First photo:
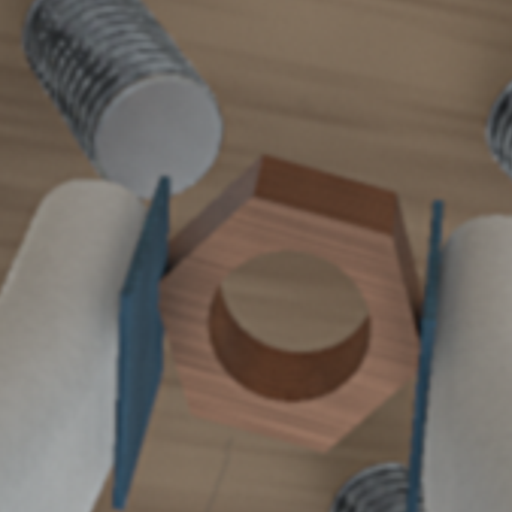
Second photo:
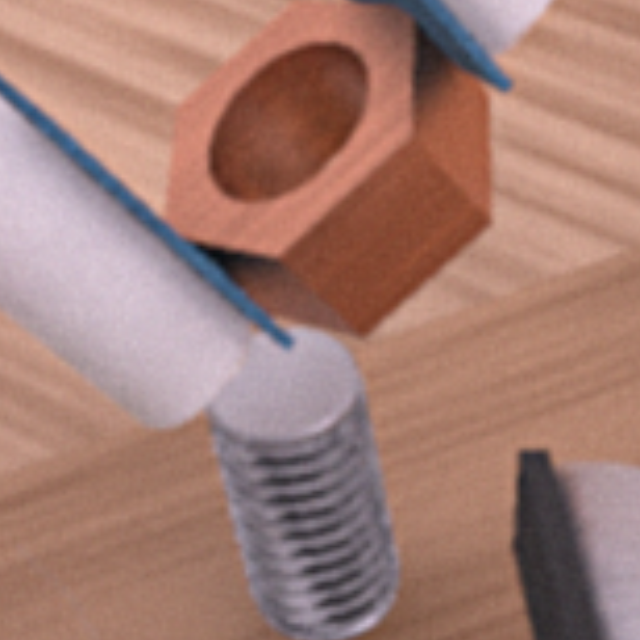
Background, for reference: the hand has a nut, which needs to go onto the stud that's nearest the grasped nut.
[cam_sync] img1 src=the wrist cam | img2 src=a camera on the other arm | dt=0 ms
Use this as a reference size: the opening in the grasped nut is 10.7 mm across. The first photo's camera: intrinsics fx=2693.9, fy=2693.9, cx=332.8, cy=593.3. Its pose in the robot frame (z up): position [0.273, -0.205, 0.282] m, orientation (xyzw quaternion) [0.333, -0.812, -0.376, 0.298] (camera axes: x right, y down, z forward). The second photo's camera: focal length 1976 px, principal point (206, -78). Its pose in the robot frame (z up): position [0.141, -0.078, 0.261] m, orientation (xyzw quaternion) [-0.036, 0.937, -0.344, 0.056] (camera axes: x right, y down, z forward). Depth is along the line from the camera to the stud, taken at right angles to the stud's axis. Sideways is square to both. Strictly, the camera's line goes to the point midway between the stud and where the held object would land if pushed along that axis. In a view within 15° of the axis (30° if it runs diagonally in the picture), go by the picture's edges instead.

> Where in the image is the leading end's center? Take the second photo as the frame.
(371, 205)
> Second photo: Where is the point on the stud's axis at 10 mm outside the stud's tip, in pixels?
(252, 256)
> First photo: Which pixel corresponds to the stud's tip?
(160, 140)
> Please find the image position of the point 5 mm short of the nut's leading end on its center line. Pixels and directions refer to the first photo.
(293, 307)
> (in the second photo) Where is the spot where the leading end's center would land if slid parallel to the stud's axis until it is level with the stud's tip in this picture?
(401, 372)
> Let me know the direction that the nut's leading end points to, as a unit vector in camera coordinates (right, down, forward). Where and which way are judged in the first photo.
[0.06, -0.48, 0.88]
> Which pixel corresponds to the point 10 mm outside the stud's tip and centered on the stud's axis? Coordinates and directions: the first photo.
(207, 207)
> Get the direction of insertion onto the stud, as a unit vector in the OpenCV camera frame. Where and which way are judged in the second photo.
[0.18, 0.84, 0.51]
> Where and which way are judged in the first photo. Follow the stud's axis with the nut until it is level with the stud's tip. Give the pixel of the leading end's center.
(234, 189)
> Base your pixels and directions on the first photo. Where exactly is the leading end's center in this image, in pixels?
(298, 278)
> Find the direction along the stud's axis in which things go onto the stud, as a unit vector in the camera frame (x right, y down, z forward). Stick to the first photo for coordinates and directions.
[-0.36, -0.57, 0.73]
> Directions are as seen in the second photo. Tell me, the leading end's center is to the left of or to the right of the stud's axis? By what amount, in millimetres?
right, 7 mm
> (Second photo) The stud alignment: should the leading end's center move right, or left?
left
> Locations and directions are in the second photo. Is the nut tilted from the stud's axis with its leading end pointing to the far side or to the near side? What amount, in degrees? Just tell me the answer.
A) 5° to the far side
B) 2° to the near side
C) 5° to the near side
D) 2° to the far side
A
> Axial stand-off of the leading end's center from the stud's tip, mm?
13 mm
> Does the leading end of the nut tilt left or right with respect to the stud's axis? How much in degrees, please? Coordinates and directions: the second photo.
right, 26°
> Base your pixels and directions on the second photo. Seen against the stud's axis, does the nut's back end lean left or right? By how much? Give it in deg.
left, 26°
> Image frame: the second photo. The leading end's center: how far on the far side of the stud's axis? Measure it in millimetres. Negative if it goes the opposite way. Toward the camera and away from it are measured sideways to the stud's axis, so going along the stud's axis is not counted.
-1
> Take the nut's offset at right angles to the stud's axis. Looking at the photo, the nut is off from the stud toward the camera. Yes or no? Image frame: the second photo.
Yes
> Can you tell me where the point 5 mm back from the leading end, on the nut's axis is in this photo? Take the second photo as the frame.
(322, 156)
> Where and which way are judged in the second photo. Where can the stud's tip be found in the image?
(280, 380)
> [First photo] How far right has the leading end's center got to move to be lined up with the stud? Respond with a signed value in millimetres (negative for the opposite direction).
-2
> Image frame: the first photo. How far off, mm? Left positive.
-2 mm
